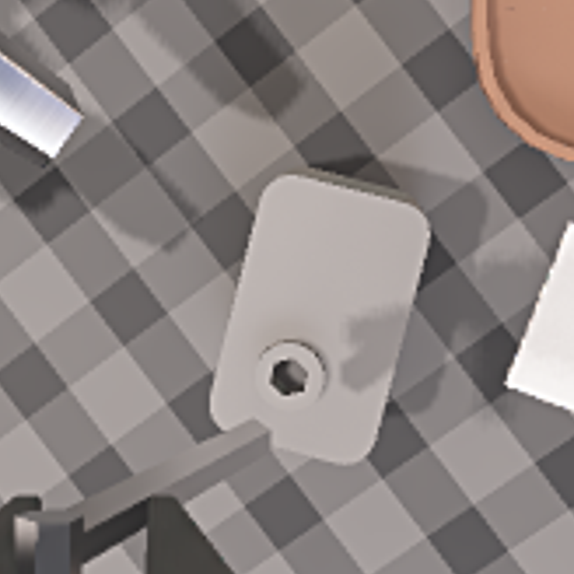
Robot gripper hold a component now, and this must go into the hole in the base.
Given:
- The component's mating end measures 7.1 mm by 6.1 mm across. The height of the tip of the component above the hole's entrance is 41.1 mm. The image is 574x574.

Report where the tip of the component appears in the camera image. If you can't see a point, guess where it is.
(253, 438)

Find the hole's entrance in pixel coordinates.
(289, 377)

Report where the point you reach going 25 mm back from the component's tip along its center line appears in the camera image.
(209, 463)

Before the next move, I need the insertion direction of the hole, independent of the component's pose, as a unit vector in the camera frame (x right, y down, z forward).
[0.14, -0.09, 0.99]

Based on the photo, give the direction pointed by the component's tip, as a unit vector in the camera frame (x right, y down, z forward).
[0.32, 0.01, 0.95]

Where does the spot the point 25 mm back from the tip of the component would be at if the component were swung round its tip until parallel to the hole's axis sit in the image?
(239, 481)

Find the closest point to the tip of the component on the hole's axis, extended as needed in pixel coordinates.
(274, 427)

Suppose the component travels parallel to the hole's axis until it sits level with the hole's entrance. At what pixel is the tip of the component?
(271, 387)

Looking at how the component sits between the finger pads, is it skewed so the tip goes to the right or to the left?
Right

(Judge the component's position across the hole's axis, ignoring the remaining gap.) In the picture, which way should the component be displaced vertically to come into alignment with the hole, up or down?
Up

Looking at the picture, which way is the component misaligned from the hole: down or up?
Down

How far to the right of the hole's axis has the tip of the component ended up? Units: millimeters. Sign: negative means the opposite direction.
-3.4

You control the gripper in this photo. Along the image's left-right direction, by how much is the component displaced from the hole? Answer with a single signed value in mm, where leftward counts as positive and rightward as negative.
+3.4 mm

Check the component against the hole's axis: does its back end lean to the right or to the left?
Left

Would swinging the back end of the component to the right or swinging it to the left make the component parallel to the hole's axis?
Right

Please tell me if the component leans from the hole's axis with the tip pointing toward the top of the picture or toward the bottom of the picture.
Down

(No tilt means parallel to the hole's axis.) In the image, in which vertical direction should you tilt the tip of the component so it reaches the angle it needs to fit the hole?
Up
